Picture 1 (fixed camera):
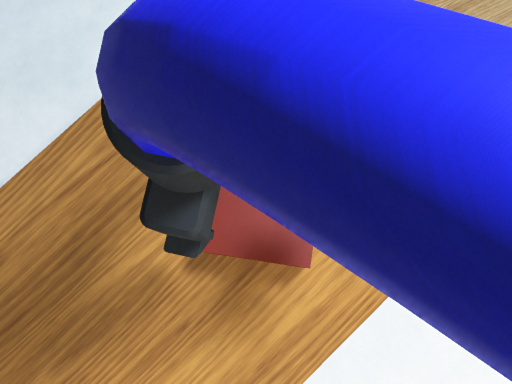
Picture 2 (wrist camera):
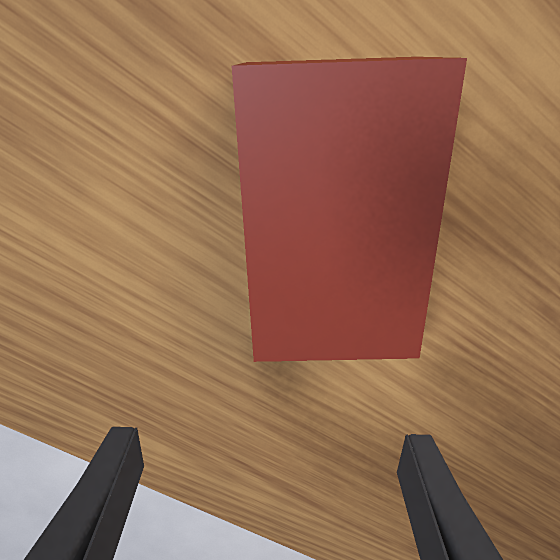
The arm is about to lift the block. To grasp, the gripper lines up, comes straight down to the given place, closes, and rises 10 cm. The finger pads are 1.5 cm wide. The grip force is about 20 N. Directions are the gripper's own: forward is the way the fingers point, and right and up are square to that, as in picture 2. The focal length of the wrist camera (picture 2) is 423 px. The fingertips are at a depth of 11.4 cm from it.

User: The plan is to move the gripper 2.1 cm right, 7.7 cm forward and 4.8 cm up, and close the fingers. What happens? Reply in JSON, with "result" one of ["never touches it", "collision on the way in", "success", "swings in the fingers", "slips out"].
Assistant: {"result": "success"}

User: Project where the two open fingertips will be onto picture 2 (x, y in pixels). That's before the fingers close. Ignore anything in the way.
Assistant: [241, 191] and [426, 197]
